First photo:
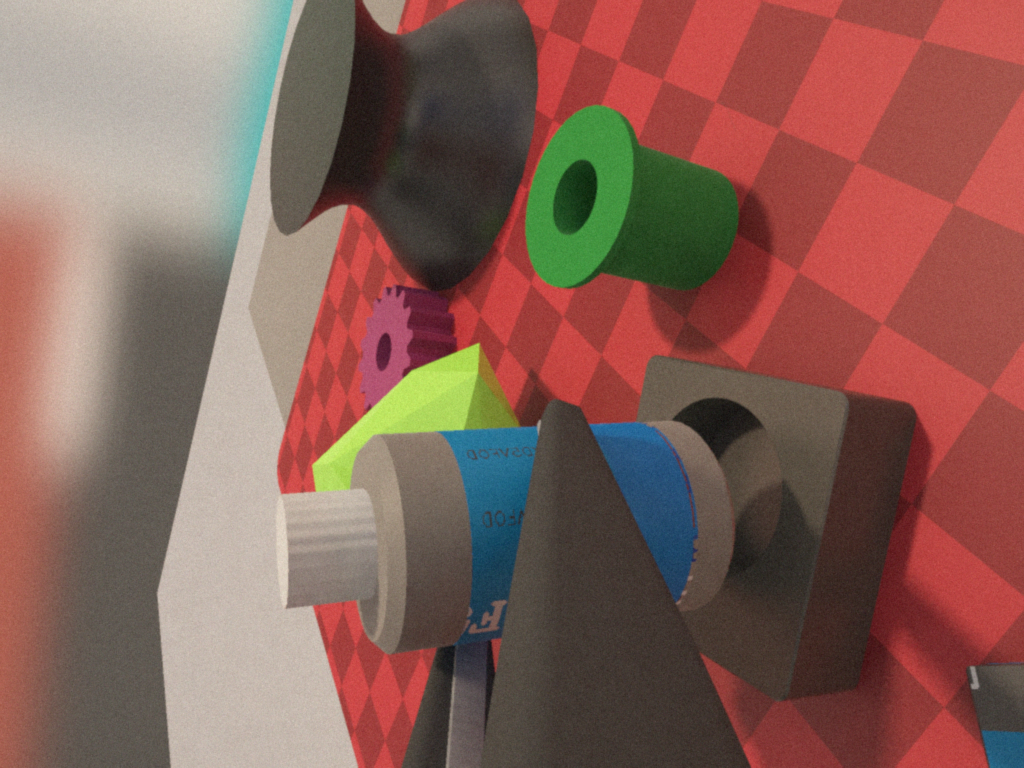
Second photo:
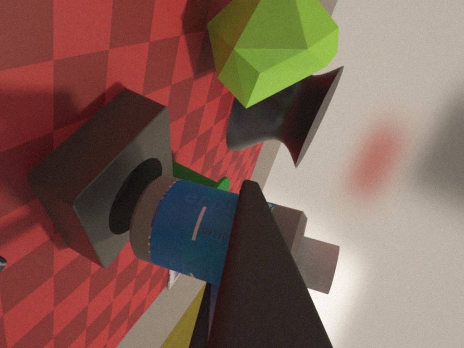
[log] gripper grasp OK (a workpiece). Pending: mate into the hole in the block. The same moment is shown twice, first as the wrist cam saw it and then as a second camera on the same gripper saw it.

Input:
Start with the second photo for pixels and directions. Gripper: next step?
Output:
Tilt the workpiece's back end 11 degrees toward the bottom of the picture and 5 degrees away from the viewer, pivoting on its leading end. Shift the workpiece 4.0 mm toward the top of the picture and 5.5 mm away from the viewer. Then push it straight in.
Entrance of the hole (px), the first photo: [709, 487]
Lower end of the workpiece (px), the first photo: [684, 512]
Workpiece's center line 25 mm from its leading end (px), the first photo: [552, 525]
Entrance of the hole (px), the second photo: [137, 196]
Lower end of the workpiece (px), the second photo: [150, 215]
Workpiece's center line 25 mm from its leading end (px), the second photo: [213, 234]
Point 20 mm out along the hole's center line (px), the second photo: [180, 219]
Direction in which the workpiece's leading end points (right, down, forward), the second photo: [-0.94, -0.23, 0.25]
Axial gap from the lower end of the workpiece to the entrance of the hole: 10.8 mm
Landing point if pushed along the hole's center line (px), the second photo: [127, 202]
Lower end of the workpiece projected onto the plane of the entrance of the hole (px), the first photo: [728, 514]
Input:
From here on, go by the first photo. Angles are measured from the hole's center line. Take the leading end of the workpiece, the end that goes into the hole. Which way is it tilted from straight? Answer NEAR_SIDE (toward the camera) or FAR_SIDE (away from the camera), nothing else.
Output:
NEAR_SIDE
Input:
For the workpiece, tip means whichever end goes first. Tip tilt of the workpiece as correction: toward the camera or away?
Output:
As correction, the tip should be tilted 10° away from the camera.
